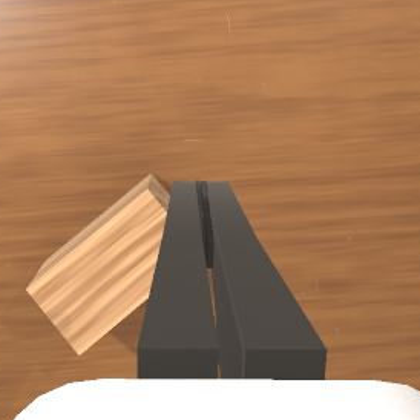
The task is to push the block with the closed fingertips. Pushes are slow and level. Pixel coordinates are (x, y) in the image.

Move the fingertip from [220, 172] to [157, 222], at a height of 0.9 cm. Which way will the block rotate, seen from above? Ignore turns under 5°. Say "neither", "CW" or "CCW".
neither
